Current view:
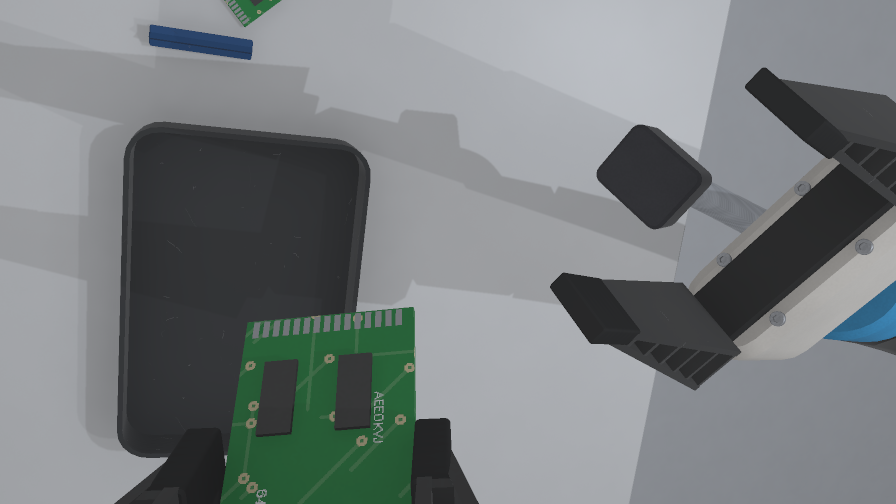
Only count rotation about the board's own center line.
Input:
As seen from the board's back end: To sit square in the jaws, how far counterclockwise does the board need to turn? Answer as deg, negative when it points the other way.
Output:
-4.8

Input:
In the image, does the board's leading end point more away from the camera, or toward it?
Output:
Away

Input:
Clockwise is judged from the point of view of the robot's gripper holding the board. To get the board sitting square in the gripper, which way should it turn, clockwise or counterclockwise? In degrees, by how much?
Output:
Clockwise, 4.8°
